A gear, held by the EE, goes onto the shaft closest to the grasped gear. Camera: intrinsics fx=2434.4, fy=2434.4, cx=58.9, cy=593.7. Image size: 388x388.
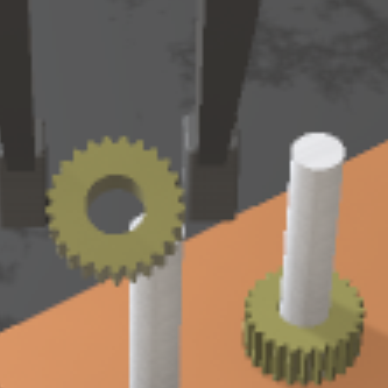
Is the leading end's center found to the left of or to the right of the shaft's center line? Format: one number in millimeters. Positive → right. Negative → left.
-8
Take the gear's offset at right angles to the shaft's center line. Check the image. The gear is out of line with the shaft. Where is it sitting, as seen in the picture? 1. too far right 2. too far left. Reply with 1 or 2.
2
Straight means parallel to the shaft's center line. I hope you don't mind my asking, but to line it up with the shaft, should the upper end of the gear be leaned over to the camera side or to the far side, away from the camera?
Far side
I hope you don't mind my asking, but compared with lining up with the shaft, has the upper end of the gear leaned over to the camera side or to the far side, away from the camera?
Camera side
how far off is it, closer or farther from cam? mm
closer, 6 mm
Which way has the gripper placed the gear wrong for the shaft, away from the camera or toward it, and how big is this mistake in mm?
Toward the camera, 6 mm.
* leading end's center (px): (116, 218)
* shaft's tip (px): (156, 230)
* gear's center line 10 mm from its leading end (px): (115, 205)
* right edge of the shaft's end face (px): (183, 230)
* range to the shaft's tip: 47.6 cm
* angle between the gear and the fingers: 32°
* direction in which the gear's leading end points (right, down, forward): [0.05, 0.08, 1.00]
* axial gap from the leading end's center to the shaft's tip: 9 mm
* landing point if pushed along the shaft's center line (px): (117, 254)
